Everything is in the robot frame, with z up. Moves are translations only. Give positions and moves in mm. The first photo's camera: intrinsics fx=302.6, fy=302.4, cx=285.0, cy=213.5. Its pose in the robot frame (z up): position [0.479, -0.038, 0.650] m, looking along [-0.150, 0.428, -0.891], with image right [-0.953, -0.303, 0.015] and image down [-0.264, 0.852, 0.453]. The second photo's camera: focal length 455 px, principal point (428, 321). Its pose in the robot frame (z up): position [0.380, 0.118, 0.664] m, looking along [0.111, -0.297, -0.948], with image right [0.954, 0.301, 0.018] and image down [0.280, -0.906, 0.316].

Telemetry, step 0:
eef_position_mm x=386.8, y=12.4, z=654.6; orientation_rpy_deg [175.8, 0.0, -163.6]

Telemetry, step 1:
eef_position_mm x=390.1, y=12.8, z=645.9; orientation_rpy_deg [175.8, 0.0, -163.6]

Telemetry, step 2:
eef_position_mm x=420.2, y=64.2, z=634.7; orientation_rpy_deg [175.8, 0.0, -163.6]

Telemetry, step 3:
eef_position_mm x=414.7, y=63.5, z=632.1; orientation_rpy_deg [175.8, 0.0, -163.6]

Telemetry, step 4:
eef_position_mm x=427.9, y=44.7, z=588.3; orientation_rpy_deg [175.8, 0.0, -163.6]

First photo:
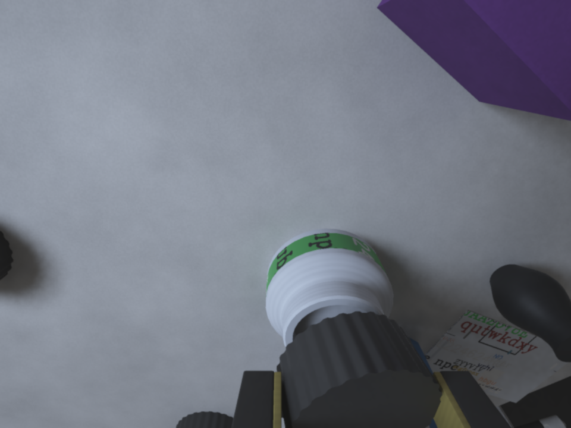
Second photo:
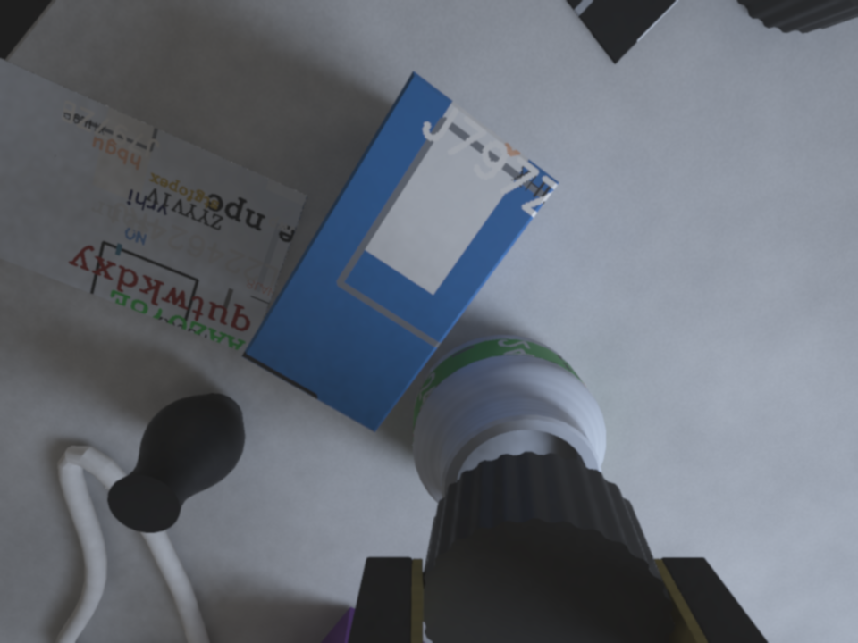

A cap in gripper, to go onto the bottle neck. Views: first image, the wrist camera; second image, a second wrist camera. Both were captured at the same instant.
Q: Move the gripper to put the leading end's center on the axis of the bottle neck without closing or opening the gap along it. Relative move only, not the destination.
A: x=-1.1, y=3.6, z=0.0

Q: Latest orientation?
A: [175.8, 0.0, -163.6]
